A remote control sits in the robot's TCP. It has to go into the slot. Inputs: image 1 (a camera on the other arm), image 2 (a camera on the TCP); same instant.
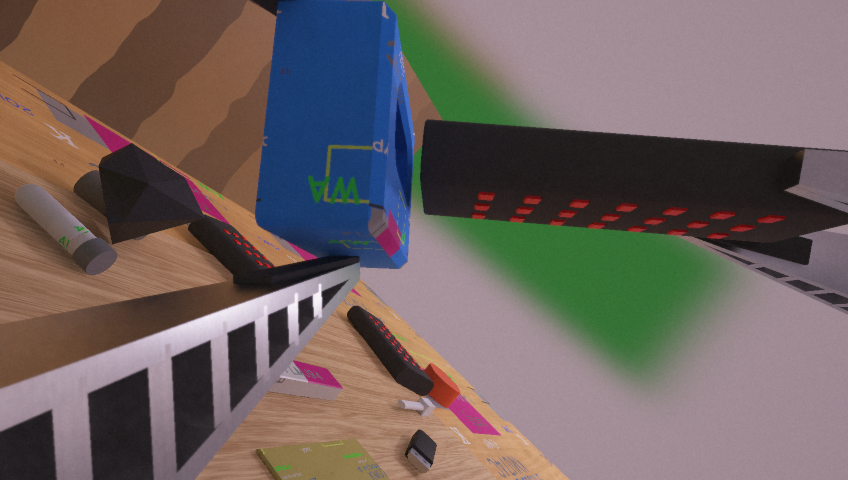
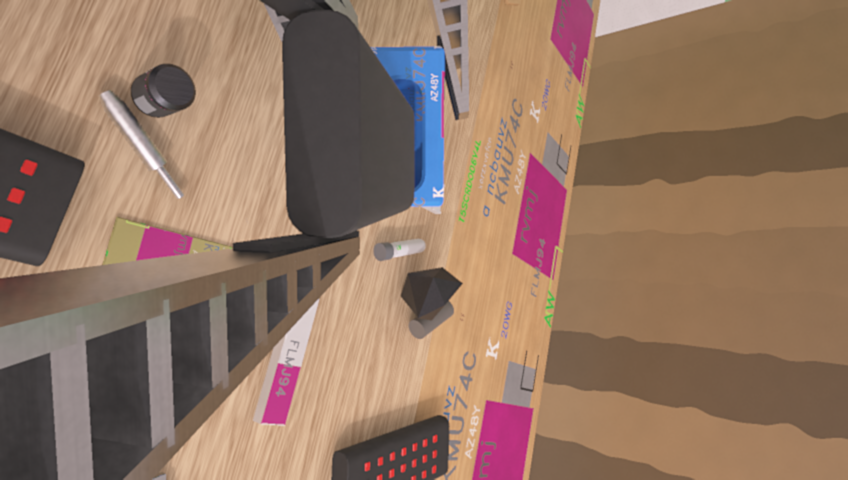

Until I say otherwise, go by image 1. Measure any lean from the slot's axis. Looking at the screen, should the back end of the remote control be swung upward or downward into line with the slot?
upward
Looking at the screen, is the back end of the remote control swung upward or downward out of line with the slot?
downward
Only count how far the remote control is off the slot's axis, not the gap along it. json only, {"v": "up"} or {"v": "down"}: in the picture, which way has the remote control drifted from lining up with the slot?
{"v": "down"}
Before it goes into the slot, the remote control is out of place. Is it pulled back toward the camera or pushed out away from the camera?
Pushed out
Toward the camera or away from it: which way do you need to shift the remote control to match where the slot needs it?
Toward
